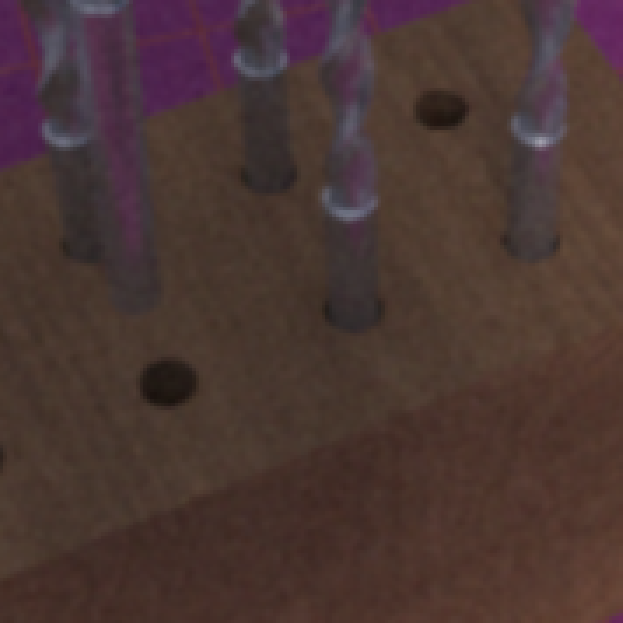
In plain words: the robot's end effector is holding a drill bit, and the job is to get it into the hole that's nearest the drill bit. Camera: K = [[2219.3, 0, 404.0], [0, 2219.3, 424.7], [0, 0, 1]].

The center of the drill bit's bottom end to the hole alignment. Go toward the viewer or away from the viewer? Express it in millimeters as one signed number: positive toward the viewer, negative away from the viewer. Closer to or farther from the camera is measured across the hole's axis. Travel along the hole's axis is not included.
+3
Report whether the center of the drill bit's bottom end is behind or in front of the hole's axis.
Behind
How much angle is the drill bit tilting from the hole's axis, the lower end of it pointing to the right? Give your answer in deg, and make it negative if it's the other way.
-2
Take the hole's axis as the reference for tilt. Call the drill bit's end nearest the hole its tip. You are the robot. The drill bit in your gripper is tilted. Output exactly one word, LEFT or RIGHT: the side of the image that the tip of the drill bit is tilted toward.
LEFT
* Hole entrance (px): [168, 382]
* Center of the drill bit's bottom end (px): [136, 297]
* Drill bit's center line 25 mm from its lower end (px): [105, 37]
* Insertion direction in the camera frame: [0.00, 0.57, 0.82]
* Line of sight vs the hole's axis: 36°
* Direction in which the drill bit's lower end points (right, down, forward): [-0.02, 0.59, 0.81]
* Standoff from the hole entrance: 7 mm
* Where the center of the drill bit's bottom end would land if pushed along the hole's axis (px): [145, 354]
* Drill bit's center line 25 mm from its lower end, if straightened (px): [94, 44]
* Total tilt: 2°
